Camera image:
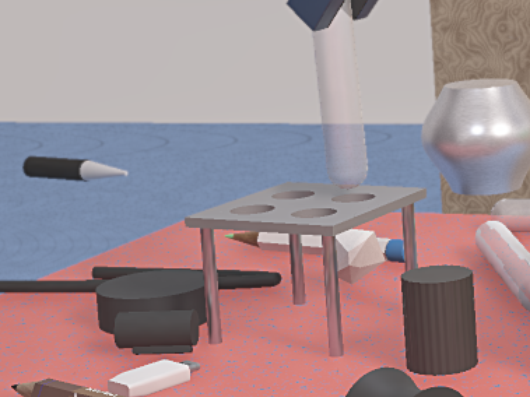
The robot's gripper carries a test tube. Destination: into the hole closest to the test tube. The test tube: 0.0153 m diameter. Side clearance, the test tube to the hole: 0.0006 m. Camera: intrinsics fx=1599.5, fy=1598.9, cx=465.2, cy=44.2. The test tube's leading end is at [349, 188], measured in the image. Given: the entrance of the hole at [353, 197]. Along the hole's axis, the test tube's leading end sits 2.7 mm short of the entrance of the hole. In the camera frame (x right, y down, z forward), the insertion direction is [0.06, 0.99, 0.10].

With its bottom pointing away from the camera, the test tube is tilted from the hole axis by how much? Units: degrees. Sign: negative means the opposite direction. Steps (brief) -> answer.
If it were straight, the test tube would be seen about 79° from end-on
It's seen about 77° from end-on
Its rear end leans 79 - 77 = 2° towards the camera, so its bottom points away from the camera
Answer: 2
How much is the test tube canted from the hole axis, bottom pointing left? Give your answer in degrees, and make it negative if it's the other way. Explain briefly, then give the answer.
Bottom at [349, 188]
50 mm back along its center line: [335, 58]
If it were straight, that would be at [340, 56]
The difference has a component of 5.0 px left
At about 2.68 px/mm, that's 5.0 / 2.68 = 1.9 mm
Its rear end leans asin(1.9 / 50) = 2° that way, so its bottom points right
Answer: -2
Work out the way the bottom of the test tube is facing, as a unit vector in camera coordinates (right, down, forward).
[0.09, 0.98, 0.15]
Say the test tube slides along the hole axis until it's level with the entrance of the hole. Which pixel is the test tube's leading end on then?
[349, 195]
